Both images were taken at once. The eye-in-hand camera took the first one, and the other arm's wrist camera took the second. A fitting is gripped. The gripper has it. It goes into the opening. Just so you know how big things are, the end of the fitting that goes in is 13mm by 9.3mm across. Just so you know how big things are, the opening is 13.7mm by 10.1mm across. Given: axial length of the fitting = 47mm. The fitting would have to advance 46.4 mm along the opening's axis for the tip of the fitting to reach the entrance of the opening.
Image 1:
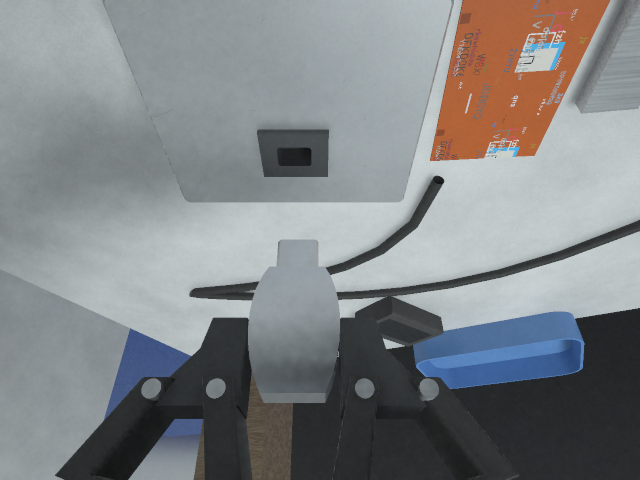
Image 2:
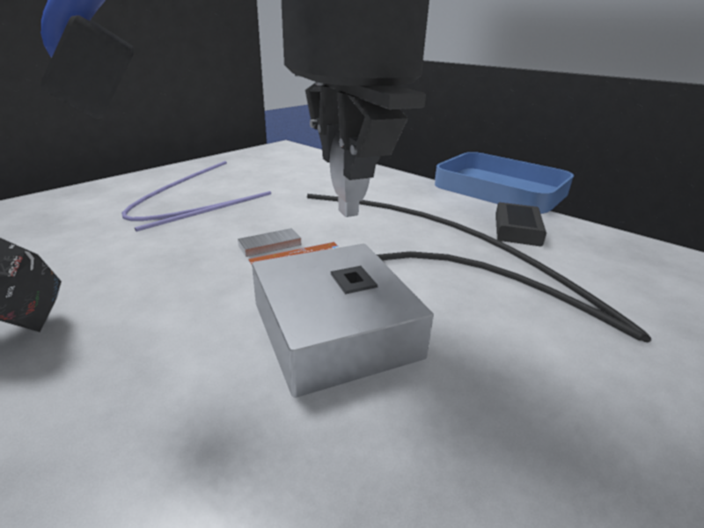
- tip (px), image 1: (298, 247)
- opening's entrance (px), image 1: (294, 157)
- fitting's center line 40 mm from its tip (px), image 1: (294, 369)
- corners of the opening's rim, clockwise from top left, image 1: (276, 147), (311, 147), (311, 166), (278, 166)
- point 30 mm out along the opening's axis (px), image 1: (291, 215)
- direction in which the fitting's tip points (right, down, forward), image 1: [0.00, -0.82, 0.58]
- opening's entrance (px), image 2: (353, 277)
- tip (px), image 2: (348, 212)
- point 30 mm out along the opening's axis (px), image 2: (355, 237)
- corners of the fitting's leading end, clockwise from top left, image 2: (338, 210), (350, 208), (358, 215), (345, 217)
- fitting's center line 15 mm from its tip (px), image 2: (348, 189)
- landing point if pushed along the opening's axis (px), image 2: (346, 276)
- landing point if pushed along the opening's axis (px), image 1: (302, 149)
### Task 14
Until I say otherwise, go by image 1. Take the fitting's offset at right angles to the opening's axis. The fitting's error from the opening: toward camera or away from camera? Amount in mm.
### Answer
Toward camera, 4.1 mm.
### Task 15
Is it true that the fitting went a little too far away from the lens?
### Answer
No
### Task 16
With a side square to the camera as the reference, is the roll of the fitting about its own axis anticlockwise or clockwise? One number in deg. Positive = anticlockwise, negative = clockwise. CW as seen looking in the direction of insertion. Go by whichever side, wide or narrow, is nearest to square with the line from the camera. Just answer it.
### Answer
+4
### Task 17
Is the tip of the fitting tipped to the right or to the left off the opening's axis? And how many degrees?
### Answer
0°
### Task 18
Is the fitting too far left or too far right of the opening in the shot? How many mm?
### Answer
Right, 3.0 mm
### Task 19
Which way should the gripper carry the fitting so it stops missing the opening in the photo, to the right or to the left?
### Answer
It should carry it to the left.
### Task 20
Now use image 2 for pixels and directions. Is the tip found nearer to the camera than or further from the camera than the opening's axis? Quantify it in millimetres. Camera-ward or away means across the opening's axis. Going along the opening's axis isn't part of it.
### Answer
further, 1.5 mm
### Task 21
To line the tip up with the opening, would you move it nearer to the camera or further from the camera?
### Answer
nearer
